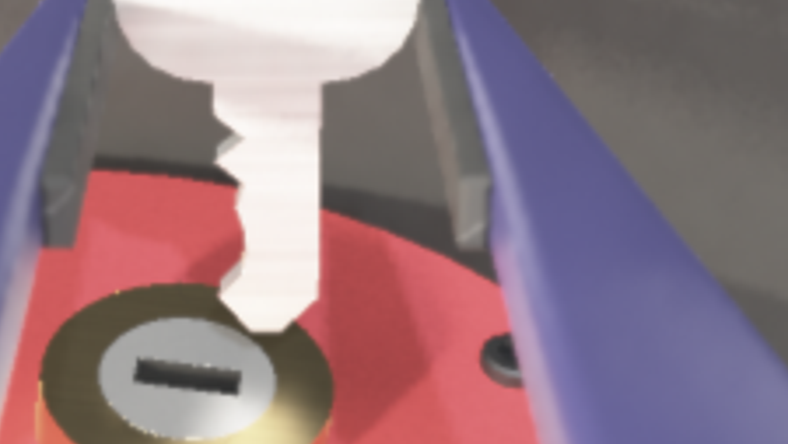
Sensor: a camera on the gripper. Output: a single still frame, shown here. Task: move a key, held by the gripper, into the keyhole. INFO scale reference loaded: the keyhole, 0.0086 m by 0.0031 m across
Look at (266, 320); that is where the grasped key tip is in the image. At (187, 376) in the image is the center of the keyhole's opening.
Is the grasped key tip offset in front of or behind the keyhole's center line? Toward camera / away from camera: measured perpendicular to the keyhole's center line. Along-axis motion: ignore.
Behind
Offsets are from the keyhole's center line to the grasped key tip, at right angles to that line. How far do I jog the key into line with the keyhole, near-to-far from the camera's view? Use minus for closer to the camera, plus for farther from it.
-3 mm
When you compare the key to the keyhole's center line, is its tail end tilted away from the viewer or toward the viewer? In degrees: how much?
Away, 9°
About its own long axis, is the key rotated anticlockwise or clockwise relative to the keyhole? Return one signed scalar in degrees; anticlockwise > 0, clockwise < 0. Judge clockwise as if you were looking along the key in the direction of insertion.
4
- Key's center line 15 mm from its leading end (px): (266, 153)
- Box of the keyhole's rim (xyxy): [132, 357, 242, 397]
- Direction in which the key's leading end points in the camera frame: [0.00, 0.94, 0.35]
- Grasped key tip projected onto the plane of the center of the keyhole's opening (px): (261, 359)
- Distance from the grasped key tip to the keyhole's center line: 7 mm
